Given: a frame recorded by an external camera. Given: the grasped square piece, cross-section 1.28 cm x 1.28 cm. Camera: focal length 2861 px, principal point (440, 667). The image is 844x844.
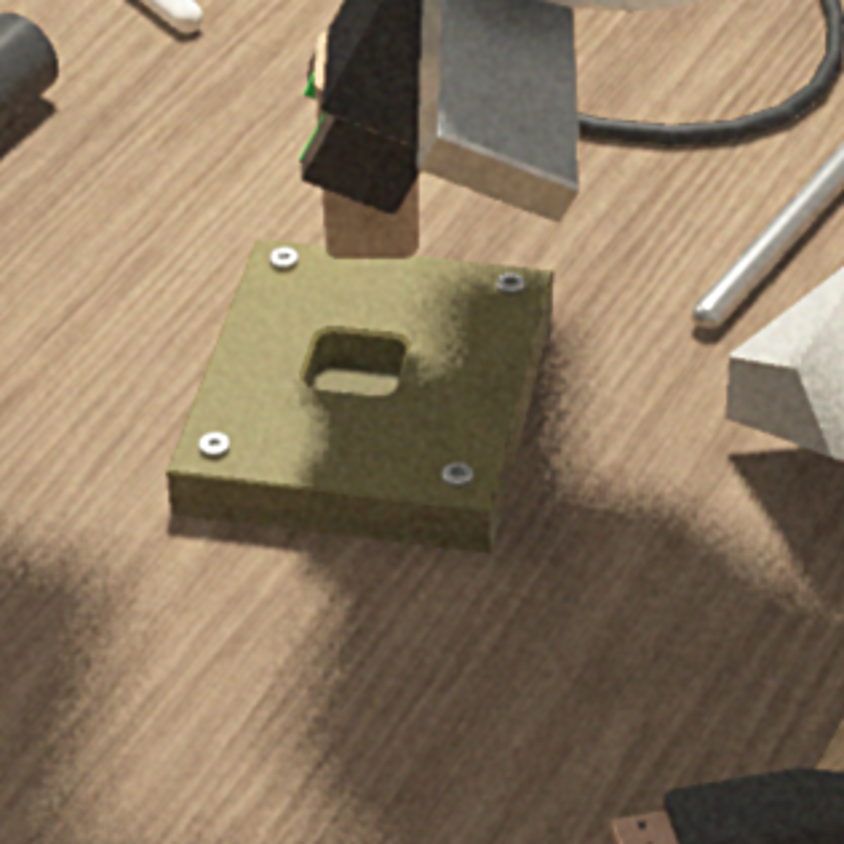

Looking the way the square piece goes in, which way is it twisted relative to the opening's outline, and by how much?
Counterclockwise, 10°
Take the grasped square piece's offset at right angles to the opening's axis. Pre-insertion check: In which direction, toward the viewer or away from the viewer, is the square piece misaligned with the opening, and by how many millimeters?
Away from the viewer, 5.6 mm
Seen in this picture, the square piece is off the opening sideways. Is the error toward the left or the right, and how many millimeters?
Toward the right, 3.0 mm
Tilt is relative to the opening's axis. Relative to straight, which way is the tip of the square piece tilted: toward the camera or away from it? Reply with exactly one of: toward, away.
away
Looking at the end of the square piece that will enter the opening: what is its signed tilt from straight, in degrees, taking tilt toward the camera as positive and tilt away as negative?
-4°
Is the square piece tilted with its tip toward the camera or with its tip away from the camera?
It's tilted 4° with its tip away from the camera.
